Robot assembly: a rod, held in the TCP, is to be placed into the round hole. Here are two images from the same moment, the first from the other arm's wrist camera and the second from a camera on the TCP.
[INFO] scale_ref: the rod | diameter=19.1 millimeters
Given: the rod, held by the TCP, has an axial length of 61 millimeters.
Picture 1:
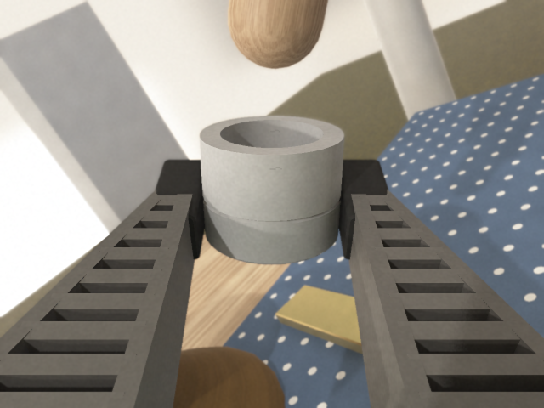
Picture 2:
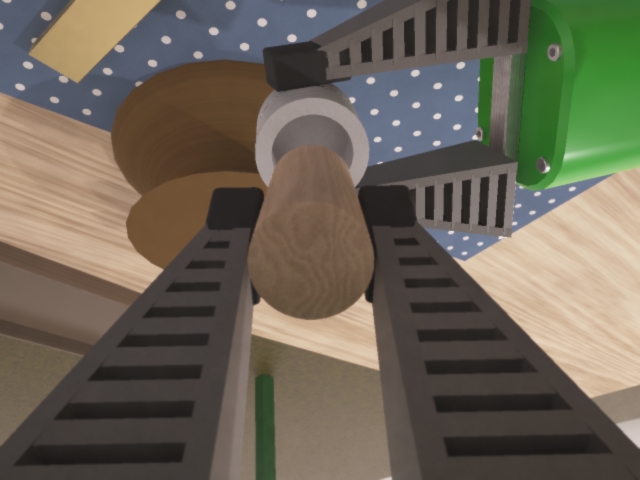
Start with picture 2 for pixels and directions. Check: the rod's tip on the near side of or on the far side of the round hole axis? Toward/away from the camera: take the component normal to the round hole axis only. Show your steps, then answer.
Picture 2: tip at (311, 177), round hole at (312, 154)
Picture 1: tip at (267, 67), round hole at (271, 132)
Let g be the gap along the axis, d the offset away from picture 2's camera, and s the offset to the right in picture 2
s ≈ -1.3 mm
In picture 2 it looks 5.3 mm out along the axis: 0.34 g + 0.94 d + 0.01 s = 5.3
In picture 1 it looks 13.3 mm out along the axis: 0.96 g - 0.02 d - 0.27 s = 13.3
Solving: g = 13.5 mm, d = 0.8 mm
Answer: far side
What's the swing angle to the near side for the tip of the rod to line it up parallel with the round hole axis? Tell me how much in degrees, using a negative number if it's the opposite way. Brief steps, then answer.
Tip at (311, 177)
50 mm back along its center line: (311, 240)
If it were straight, that would be at (330, 285)
The difference has a component of 44.9 px to the near side
At about 5.03 px/mm, that's 44.9 / 5.03 = 8.9 mm
Its back end leans asin(8.9 / 50) = 10° that way, so its tip points to the far side
Answer: 10
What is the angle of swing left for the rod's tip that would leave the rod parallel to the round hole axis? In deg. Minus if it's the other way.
2
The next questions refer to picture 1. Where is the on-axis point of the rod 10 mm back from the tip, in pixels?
(276, 15)
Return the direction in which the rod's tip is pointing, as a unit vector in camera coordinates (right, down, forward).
[-0.17, 0.92, 0.35]
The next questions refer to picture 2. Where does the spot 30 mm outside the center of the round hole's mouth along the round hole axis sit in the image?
(321, 200)
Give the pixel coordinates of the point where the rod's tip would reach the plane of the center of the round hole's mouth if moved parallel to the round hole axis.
(308, 158)
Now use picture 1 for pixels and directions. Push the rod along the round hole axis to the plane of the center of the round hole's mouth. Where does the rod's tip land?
(267, 131)
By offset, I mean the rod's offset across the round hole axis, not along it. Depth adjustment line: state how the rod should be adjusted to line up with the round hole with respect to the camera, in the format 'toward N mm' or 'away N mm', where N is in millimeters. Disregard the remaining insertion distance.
toward 1.2 mm
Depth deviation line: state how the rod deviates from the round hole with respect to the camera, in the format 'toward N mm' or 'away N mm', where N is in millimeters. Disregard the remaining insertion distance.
away 1.2 mm
